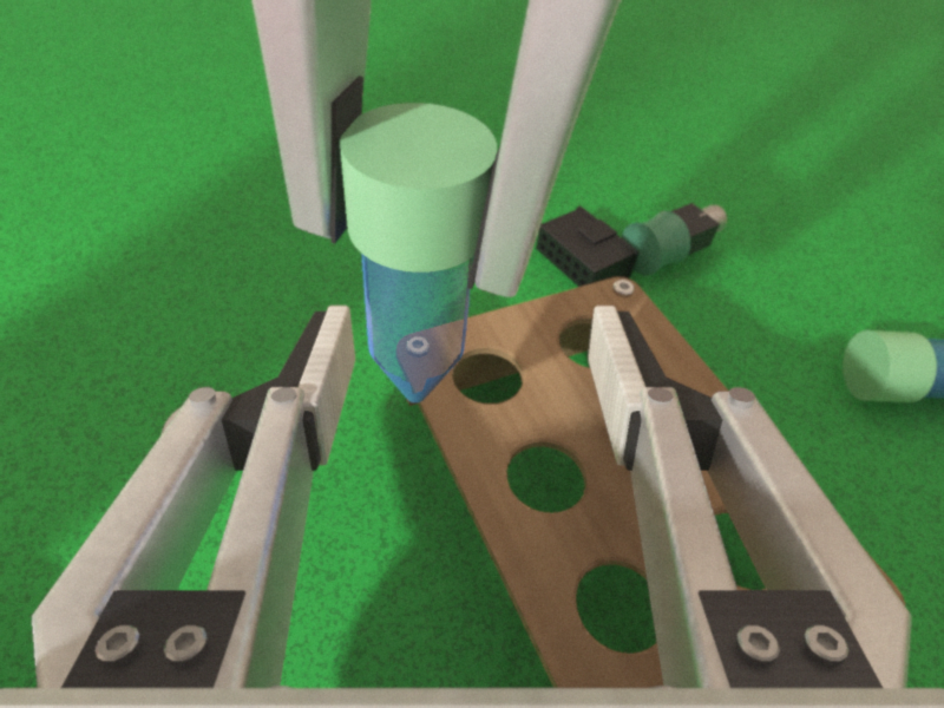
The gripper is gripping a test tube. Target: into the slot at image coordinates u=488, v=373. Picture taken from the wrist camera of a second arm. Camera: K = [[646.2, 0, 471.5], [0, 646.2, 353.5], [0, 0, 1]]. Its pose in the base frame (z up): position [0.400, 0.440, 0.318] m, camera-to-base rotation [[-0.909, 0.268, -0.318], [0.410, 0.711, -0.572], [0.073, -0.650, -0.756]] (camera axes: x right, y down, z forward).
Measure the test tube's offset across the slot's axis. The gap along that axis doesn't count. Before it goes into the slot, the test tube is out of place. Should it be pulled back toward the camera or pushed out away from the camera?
Pushed out
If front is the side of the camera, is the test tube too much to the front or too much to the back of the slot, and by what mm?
Too much to the front, 25 mm.
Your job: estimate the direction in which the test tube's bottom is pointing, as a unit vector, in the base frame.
[0.00, 0.00, -1.00]
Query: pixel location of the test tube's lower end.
(416, 393)
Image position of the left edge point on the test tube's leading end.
(405, 392)
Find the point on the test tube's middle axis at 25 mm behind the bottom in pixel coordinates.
(417, 303)
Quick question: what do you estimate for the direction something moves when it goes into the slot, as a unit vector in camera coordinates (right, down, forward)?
[-0.07, 0.65, 0.76]
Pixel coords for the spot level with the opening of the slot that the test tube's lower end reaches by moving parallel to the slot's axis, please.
(415, 453)
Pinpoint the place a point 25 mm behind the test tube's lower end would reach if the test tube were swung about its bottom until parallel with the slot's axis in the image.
(417, 303)
